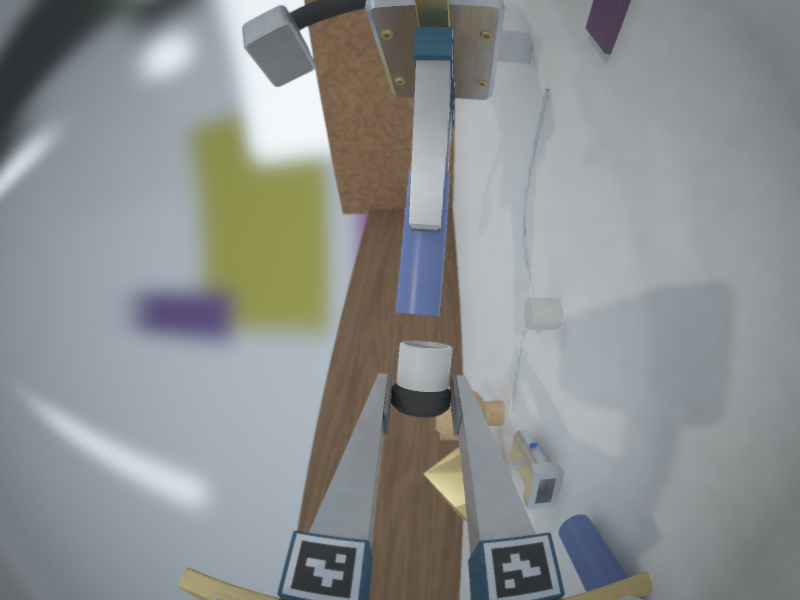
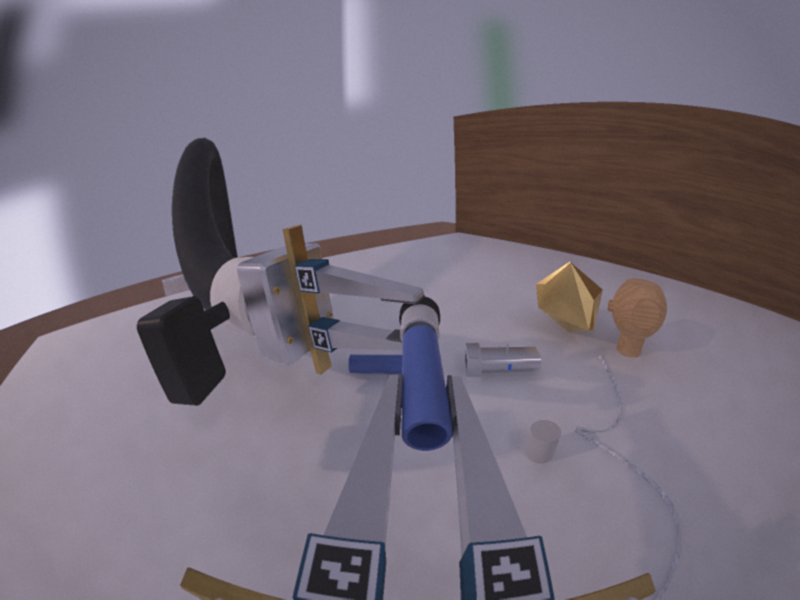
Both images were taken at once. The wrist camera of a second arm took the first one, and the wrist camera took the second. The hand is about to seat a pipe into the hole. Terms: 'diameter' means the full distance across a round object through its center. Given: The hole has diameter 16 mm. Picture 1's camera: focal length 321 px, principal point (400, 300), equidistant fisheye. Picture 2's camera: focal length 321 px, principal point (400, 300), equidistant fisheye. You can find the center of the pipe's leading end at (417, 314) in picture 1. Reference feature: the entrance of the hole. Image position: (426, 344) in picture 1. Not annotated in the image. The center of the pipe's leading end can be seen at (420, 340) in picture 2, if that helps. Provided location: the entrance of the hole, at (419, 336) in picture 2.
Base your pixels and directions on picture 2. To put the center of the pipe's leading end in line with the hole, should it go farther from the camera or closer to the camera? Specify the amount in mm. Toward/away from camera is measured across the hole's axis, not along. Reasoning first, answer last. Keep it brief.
Picture 2: tip at (420, 340), hole at (419, 336)
Picture 1: tip at (417, 314), hole at (426, 344)
Let g be the gap along the axis, d the offset away from picture 2's camera, and s the offset to the right in picture 2
s ≈ 0.1 mm
In picture 2 it looks 2.0 mm out along the axis: 0.53 g + 0.85 d = 2.0
In picture 1 it looks 10.4 mm out along the axis: 0.99 g + 0.13 s = 10.4
Solving: g = 10.5 mm, d = -4.2 mm
=> Farther, 4.2 mm
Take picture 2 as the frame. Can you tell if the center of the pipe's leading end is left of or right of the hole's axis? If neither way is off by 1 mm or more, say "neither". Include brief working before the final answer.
Tip at (420, 340), hole at (419, 336)
Gap along the axis ≈ 10.4 mm
Pushed straight in, it lands at (420, 328)
Its miss has a component of 0.3 px right
Scale that way ≈ 2.14 px/mm
Offset = 0.3 / 2.14 = 0.1 mm
=> neither
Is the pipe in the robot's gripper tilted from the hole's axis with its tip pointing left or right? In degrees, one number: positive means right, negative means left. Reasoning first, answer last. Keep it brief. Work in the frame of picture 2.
Tip at (420, 340)
50 mm back along its center line: (426, 426)
If it were straight, that would be at (420, 426)
The difference has a component of 6.4 px right
At about 3.23 px/mm, that's 6.4 / 3.23 = 2.0 mm
Its rear end leans asin(2.0 / 50) = 2° that way, so its tip points left
=> -2
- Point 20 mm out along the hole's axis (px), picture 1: (431, 288)
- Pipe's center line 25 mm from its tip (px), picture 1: (423, 244)
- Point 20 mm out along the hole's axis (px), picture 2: (420, 361)
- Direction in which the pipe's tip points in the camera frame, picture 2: [0.01, -0.43, 0.90]
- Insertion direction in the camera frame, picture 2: [0.05, -0.43, 0.90]
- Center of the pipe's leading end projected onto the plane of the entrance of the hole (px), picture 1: (414, 343)
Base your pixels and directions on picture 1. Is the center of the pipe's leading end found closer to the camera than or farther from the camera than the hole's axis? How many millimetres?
Farther, 0.3 mm
